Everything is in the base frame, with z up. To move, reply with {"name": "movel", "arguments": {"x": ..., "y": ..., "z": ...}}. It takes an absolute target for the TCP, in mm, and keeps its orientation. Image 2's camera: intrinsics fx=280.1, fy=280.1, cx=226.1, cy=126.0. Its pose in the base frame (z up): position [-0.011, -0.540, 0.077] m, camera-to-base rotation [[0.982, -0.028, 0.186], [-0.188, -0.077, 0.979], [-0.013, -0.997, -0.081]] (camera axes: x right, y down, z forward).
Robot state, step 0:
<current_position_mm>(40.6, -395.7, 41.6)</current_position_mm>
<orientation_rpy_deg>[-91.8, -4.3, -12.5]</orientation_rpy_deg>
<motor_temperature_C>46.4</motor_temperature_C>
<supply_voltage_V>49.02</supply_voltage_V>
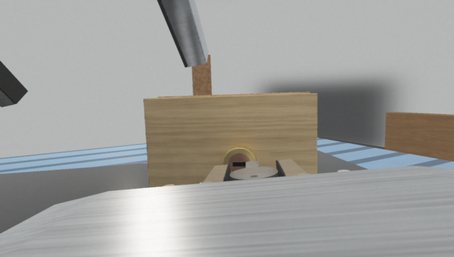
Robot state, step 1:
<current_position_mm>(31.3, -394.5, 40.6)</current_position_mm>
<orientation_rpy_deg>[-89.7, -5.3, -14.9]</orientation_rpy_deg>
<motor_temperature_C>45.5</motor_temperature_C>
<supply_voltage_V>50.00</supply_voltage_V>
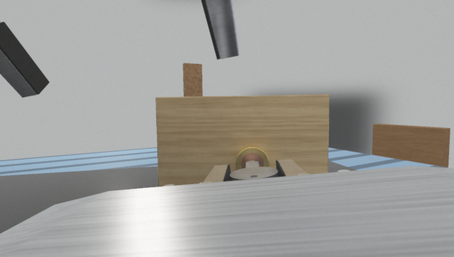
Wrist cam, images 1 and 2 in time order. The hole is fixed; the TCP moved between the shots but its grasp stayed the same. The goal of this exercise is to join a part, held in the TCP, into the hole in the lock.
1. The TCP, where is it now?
(31.3, -394.5, 40.6)
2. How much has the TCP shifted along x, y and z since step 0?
(-9.3, 1.2, -1.0)
